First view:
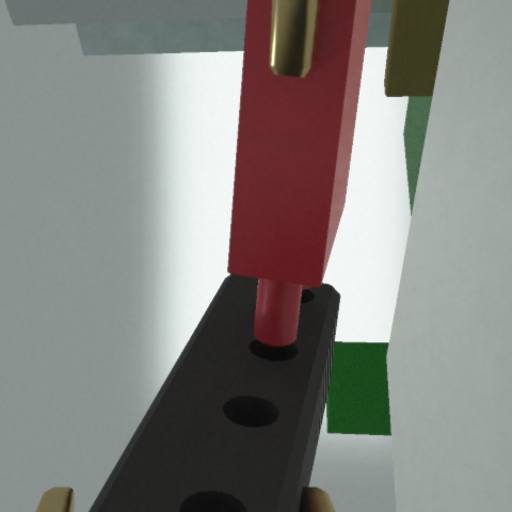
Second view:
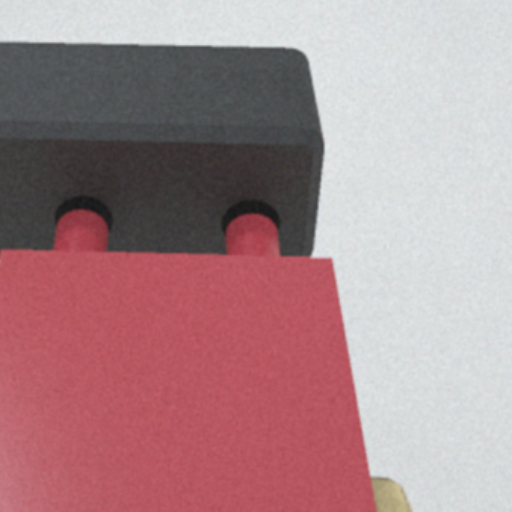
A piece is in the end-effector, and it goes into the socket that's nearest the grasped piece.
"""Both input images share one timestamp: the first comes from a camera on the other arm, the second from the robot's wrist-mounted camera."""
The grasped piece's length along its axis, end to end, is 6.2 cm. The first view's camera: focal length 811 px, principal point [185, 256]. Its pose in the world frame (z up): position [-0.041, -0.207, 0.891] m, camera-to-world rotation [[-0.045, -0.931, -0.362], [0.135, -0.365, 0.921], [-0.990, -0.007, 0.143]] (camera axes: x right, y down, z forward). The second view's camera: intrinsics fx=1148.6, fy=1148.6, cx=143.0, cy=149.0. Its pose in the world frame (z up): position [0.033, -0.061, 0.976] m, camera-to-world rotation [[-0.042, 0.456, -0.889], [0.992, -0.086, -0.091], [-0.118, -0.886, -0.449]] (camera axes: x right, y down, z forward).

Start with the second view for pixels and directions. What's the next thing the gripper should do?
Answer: It's lined up and straight, so guide it straight in.
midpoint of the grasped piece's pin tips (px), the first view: [285, 309]
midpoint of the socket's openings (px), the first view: [284, 319]
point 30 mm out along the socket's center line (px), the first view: [301, 159]
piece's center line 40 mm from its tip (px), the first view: [308, 87]
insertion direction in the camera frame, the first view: [-0.05, 0.93, 0.37]
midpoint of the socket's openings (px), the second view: [167, 221]
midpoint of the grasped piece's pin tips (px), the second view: [166, 230]
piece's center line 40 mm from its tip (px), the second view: [161, 447]
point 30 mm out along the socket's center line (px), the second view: [163, 371]
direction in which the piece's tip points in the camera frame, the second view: [0.03, -0.54, 0.84]
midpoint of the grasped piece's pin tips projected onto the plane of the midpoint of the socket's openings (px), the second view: [167, 221]
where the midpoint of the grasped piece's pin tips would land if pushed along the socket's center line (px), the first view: [284, 319]
